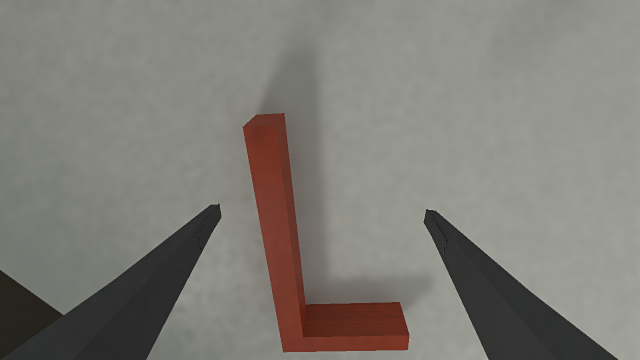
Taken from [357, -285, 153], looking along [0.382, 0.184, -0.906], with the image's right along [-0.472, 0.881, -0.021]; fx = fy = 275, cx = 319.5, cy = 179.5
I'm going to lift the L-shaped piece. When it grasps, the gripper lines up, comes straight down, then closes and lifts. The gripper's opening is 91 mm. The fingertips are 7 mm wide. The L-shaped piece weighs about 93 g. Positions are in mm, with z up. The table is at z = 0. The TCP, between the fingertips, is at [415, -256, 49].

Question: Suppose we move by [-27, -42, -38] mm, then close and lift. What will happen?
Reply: The fingers miss it, and close on air.

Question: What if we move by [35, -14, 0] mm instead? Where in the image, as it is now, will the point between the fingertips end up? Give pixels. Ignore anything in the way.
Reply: [263, 255]

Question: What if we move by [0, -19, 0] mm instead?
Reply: [284, 195]

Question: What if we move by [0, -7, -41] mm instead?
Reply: [313, 170]

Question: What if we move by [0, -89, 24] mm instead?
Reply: [65, 134]
